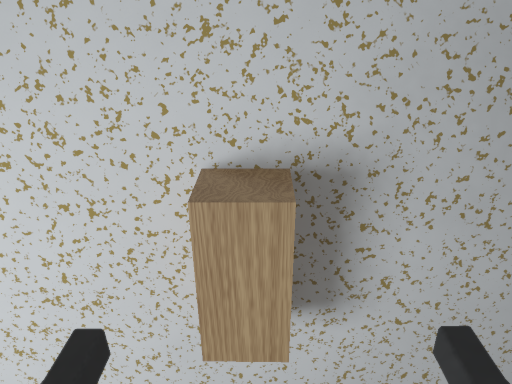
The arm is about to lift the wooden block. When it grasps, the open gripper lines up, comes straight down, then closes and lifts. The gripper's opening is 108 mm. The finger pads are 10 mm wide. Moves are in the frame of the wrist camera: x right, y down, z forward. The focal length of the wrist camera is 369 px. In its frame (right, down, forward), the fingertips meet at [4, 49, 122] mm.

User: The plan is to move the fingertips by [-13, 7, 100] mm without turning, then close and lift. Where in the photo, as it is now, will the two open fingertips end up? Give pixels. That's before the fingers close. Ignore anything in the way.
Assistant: [153, 286] and [332, 284]

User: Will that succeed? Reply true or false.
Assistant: true

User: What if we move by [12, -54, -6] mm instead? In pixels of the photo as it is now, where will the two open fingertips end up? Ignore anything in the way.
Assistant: [138, 181] and [481, 174]

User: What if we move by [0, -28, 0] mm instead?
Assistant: [108, 259] and [434, 254]

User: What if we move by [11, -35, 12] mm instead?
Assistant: [151, 234] and [449, 229]

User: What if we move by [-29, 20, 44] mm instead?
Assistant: [84, 347] and [322, 345]

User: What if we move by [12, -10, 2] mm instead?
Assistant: [144, 309] and [467, 307]

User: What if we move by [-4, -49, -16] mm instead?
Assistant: [71, 196] and [447, 189]

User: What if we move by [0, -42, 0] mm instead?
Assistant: [108, 217] and [434, 212]
